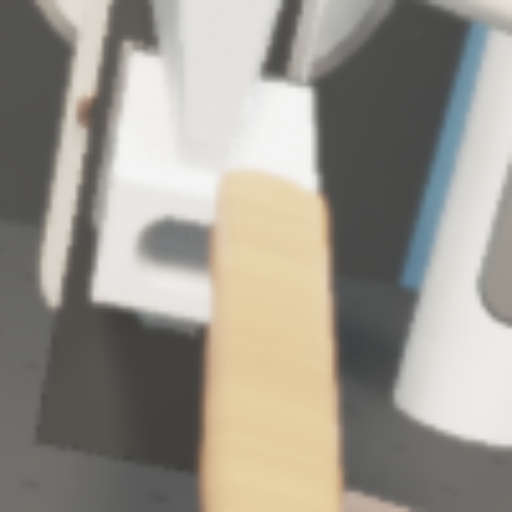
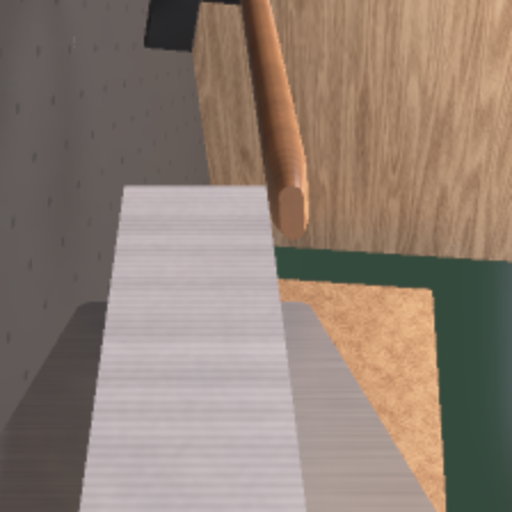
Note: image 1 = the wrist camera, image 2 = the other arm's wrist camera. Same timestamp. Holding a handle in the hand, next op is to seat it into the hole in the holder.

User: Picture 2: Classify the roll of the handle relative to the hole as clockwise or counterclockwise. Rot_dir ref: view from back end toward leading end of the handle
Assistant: Clockwise

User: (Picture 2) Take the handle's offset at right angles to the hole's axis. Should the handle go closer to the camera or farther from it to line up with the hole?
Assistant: Farther

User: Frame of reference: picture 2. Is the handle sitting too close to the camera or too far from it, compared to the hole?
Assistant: Too close

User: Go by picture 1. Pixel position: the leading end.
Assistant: [269, 183]

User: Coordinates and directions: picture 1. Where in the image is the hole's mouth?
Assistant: [202, 258]

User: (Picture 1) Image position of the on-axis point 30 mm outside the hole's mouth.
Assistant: [195, 394]

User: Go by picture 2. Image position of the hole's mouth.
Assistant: [195, 271]

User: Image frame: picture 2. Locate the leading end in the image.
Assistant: [292, 213]

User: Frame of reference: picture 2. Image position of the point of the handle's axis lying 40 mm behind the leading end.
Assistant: [260, 34]

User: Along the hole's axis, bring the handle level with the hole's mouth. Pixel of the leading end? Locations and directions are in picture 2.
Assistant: [295, 230]

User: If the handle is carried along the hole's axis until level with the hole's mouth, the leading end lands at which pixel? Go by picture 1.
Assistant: [269, 173]

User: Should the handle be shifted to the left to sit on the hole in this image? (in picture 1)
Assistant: Yes
